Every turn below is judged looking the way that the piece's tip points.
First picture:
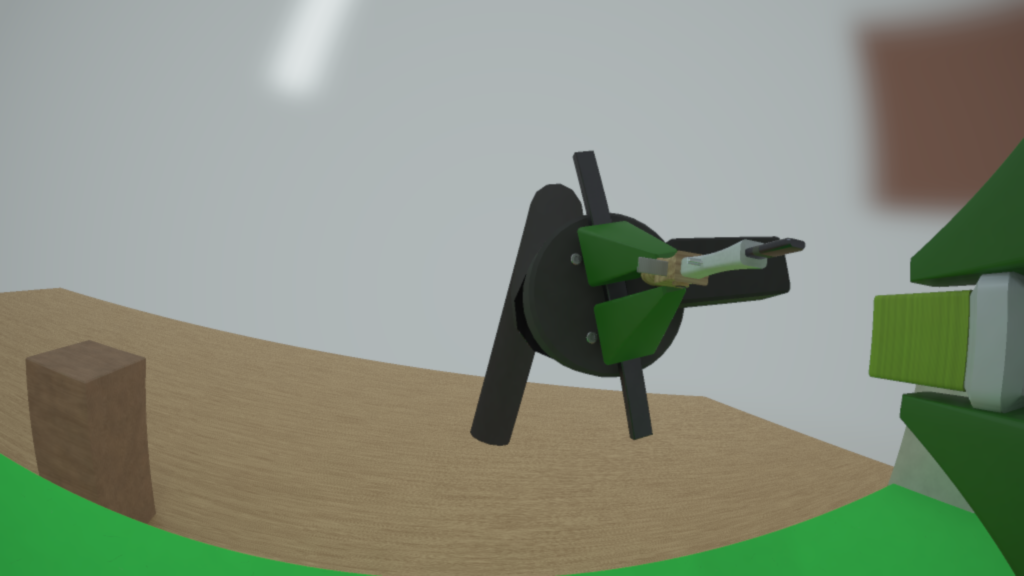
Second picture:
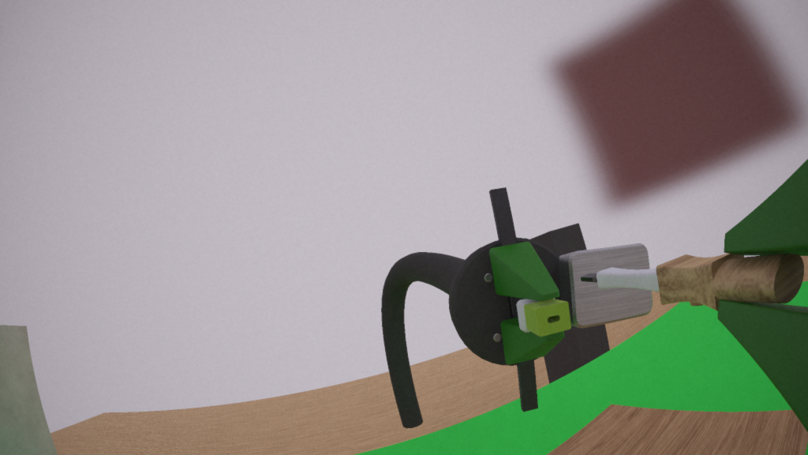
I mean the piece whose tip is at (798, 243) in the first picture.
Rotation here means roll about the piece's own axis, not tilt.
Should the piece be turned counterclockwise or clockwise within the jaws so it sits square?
Clockwise
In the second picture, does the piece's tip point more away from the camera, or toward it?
Away
